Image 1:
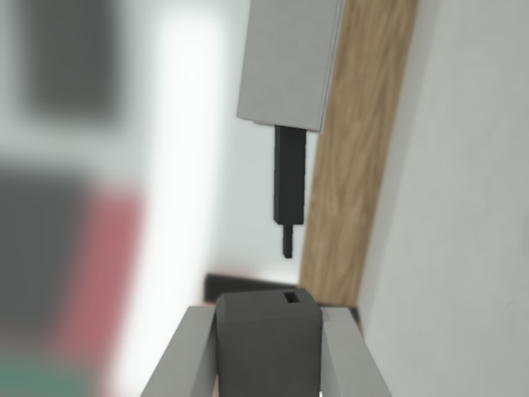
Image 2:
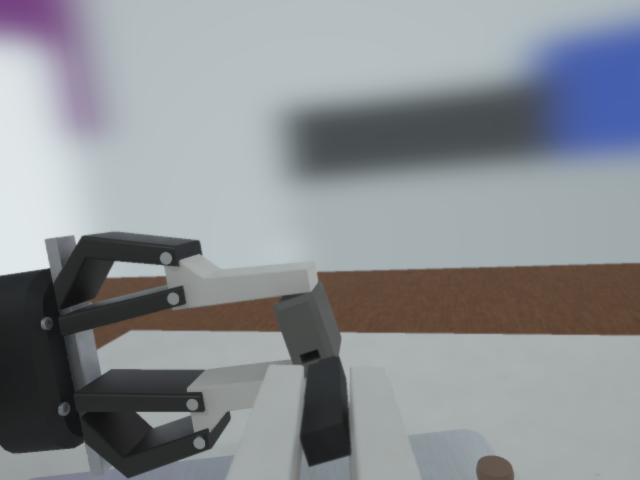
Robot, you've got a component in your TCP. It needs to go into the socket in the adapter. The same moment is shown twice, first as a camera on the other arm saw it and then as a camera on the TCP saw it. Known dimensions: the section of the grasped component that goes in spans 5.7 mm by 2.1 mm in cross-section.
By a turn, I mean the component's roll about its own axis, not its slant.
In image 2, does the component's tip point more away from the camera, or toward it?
away
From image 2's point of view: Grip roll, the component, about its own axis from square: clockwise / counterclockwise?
counterclockwise
